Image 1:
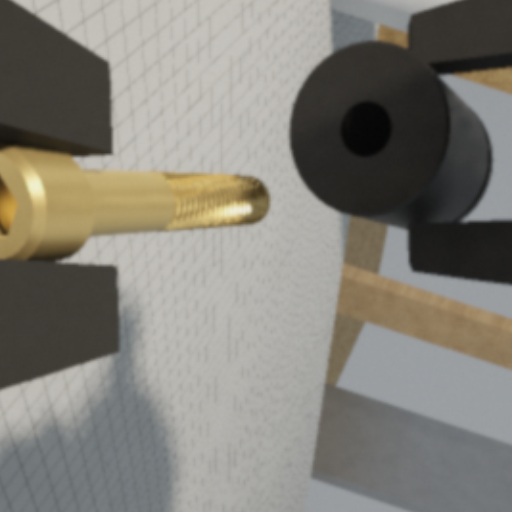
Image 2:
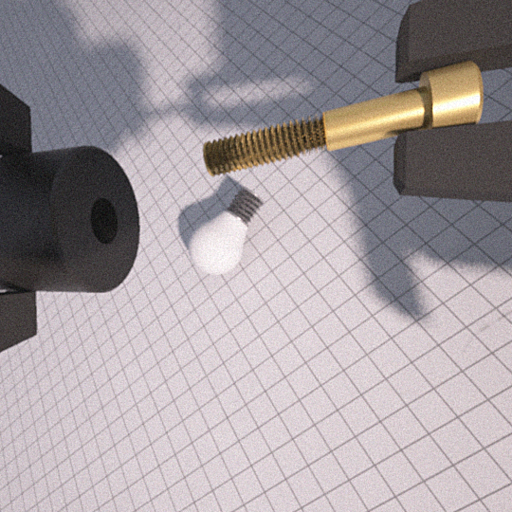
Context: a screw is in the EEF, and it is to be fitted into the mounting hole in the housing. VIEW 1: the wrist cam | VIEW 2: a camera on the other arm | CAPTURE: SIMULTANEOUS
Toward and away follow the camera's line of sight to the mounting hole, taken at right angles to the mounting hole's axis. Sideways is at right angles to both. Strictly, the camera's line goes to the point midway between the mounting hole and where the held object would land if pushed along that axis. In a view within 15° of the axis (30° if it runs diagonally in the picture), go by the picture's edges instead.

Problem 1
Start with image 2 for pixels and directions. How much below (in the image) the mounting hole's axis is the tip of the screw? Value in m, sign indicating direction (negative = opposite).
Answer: -0.0071
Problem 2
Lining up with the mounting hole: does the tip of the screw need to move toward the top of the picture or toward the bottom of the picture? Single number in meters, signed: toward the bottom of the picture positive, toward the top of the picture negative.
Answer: 0.0071
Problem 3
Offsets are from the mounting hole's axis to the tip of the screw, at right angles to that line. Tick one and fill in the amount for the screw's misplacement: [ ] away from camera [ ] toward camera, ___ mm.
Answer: Away from camera, 9.7 mm
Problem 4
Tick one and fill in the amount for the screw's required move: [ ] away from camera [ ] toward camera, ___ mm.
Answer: Toward camera, 9.7 mm
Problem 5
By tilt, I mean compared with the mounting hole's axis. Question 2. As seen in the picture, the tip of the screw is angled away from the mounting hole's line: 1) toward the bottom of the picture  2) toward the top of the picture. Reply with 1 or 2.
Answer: 1
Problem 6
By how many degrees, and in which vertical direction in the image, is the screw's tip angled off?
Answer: 7° down
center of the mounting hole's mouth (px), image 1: (365, 129)
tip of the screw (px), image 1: (249, 200)
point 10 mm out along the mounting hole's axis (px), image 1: (329, 108)
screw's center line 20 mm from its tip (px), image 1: (118, 202)
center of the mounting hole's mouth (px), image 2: (105, 221)
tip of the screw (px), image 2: (208, 159)
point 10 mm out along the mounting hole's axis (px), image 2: (172, 217)
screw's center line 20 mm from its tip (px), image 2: (358, 124)
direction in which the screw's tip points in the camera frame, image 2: [-0.93, 0.11, 0.34]
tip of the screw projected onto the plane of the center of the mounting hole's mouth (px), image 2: (134, 167)
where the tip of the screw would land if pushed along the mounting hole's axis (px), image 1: (302, 212)
